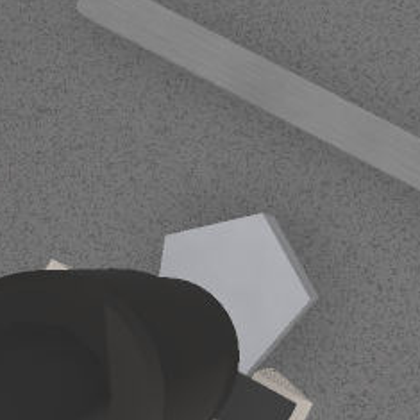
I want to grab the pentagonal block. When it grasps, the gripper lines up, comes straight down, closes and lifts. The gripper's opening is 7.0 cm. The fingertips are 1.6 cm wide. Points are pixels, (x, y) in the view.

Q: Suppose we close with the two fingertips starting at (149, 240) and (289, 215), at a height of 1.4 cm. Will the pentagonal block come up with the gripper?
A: Yes.
